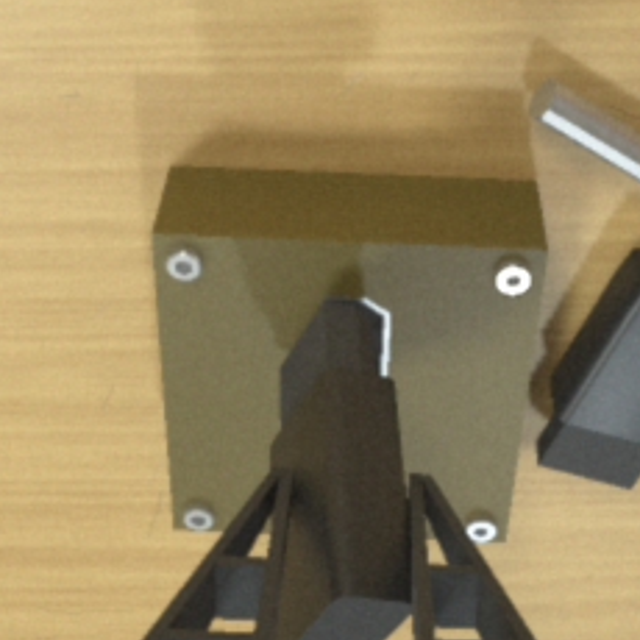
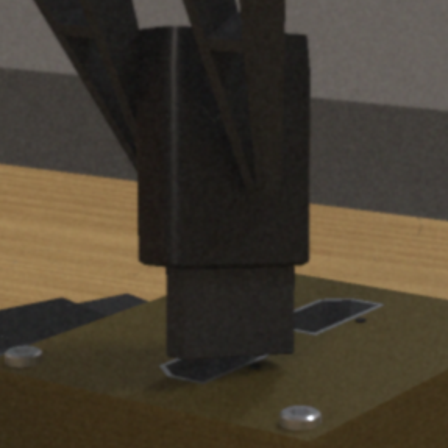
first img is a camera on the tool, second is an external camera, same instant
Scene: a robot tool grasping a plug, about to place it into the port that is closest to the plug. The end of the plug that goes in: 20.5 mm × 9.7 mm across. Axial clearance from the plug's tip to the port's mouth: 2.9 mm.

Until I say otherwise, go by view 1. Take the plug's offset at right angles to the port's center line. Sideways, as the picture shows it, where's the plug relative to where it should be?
Too far left

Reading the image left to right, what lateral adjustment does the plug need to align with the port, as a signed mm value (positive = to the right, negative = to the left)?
+5 mm

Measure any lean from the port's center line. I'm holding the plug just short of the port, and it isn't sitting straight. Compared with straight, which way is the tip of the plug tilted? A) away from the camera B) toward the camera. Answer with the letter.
B

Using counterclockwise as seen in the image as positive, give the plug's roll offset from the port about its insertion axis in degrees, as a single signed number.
-22

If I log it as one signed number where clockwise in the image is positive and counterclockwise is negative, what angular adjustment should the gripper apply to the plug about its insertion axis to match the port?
-22°

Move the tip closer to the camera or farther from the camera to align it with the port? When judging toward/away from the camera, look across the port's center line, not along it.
farther

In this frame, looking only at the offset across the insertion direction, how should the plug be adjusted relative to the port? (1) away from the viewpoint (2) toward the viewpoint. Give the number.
1
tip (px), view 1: (327, 339)
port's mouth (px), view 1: (354, 345)
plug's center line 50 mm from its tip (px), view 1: (343, 636)
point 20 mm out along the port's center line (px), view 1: (350, 435)
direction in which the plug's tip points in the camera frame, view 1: [-0.08, -0.66, 0.75]
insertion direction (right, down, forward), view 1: [0.02, -0.51, 0.86]
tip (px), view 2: (224, 354)
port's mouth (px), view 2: (216, 359)
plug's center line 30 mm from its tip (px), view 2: (224, 165)
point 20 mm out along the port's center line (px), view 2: (212, 241)
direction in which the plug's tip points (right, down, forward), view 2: [-0.02, 0.98, 0.21]
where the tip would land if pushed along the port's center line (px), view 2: (225, 371)
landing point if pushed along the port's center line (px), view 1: (328, 327)
